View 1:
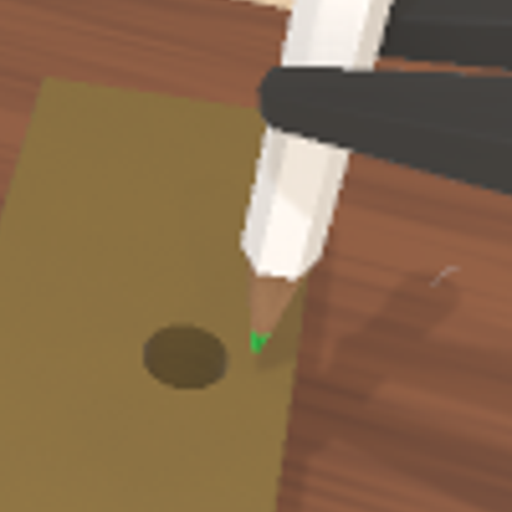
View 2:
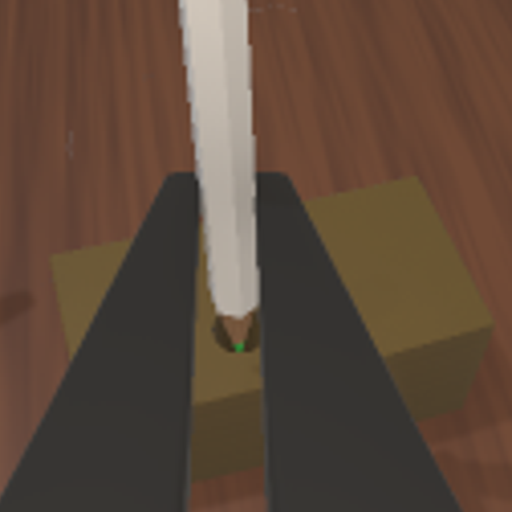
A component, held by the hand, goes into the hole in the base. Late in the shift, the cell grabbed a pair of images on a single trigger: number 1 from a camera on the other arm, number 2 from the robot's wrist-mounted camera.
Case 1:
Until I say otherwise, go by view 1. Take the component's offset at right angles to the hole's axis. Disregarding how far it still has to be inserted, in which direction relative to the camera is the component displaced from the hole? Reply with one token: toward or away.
toward
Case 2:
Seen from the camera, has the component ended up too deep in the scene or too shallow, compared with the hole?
Too shallow
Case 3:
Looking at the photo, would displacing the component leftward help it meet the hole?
Yes
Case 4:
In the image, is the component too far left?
No
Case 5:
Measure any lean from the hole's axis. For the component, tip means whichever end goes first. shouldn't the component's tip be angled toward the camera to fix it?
yes
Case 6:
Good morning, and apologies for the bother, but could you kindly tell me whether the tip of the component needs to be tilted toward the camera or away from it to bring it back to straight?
Toward
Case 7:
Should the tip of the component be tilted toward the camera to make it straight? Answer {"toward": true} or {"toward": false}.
{"toward": true}
